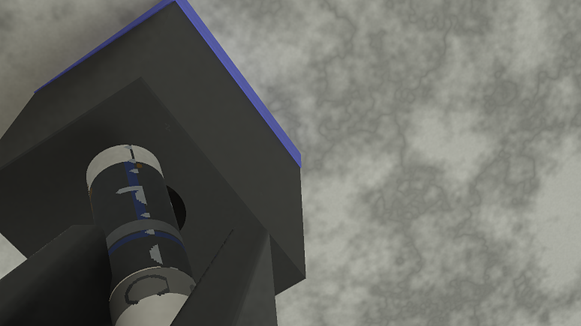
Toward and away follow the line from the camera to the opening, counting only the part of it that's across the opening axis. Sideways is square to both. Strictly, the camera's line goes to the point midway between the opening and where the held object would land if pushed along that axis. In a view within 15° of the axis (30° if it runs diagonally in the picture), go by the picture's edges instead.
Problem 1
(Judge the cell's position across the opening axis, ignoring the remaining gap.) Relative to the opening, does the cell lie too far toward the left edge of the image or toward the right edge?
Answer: It lies too far toward the left edge.
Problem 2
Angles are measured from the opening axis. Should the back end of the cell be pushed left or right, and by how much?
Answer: Left, 18°
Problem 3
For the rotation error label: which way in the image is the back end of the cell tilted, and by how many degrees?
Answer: Right, 18°
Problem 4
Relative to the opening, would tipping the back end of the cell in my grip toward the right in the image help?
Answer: No
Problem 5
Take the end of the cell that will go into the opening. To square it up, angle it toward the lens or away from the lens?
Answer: Away from the lens
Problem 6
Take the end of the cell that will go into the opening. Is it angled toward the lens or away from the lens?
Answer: Toward the lens
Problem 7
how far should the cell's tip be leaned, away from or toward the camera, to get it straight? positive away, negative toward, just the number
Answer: +3°
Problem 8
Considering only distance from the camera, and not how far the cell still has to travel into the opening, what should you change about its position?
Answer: Move it farther from the camera
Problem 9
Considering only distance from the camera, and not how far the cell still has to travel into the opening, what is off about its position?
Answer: It is too close to the camera
